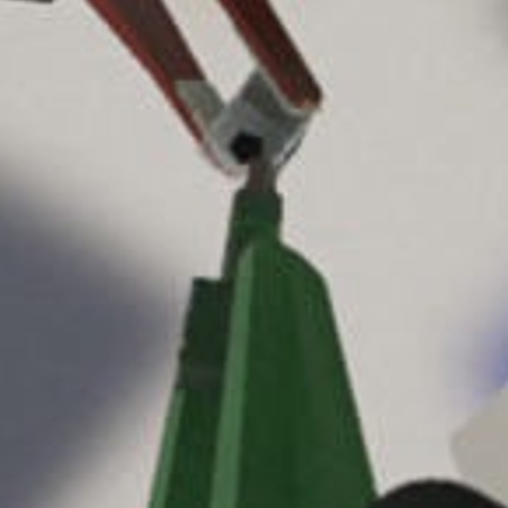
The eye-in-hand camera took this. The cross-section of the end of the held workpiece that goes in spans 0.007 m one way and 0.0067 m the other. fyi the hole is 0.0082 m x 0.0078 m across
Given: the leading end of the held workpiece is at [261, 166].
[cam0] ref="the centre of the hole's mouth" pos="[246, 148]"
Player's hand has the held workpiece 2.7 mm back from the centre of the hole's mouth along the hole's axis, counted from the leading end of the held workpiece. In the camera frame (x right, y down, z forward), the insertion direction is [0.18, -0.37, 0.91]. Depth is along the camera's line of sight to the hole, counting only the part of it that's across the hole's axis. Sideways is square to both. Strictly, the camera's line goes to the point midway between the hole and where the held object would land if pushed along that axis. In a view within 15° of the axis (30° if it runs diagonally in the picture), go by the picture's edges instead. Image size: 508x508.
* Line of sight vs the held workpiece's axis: 27°
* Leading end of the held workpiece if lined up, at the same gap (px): [244, 153]
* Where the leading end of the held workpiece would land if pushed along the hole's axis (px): [264, 161]
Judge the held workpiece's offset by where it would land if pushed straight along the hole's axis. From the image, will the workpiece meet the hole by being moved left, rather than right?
Yes
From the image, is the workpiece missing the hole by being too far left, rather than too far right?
No
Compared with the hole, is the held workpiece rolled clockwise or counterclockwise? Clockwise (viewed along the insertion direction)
Counterclockwise
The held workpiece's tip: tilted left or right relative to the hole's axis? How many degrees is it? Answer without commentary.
9° left
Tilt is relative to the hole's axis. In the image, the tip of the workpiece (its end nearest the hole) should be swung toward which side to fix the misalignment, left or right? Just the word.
right
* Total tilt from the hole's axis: 9°
